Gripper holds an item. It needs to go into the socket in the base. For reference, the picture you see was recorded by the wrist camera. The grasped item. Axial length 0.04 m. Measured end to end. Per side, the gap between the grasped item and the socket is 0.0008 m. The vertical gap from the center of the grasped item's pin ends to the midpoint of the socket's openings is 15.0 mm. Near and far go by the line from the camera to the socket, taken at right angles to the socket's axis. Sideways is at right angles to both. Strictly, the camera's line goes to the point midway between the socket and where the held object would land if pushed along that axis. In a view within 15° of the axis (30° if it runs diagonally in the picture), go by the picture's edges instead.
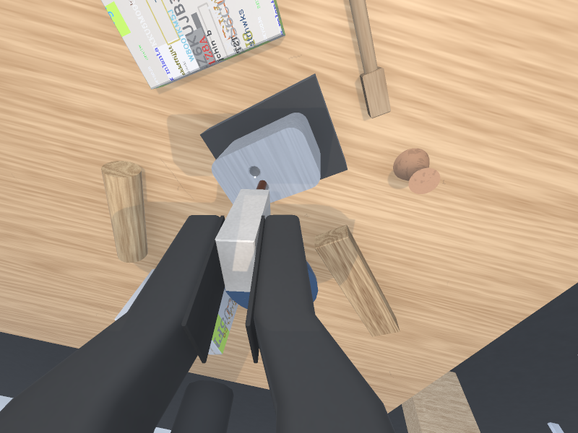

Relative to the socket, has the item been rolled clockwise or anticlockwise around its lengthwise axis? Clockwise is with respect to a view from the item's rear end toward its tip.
clockwise
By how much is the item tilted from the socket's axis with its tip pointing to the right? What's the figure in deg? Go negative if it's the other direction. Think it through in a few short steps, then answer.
Tip at (263, 193)
30 mm back along its center line: (247, 242)
If it were straight, that would be at (243, 246)
The difference has a component of 2.4 px to the right
At about 3.62 px/mm, that's 2.4 / 3.62 = 0.7 mm
Its rear end leans asin(0.7 / 30) = 1° that way, so its tip points to the left
=> -1
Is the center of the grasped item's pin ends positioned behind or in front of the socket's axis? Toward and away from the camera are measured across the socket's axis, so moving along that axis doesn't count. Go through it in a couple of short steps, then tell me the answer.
Tip at (263, 193), socket at (258, 179)
Gap along the axis ≈ 15.0 mm
Pushed straight in, it lands at (269, 176)
Its miss has a component of 7.5 px toward the viewer
Scale that way ≈ 2.03 px/mm
Offset = 7.5 / 2.03 = 3.7 mm
=> in front
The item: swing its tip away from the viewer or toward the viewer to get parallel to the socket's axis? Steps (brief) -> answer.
Tip at (263, 193)
30 mm back along its center line: (247, 242)
If it were straight, that would be at (243, 246)
The difference has a component of 4.6 px toward the viewer
At about 2.61 px/mm, that's 4.6 / 2.61 = 1.8 mm
Its rear end leans asin(1.8 / 30) = 3° that way, so its tip points away from the viewer
=> toward
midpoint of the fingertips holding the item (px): (246, 236)
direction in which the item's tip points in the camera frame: [0.06, -0.53, 0.84]
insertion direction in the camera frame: [0.10, -0.57, 0.82]
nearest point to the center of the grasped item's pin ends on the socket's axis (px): (251, 197)
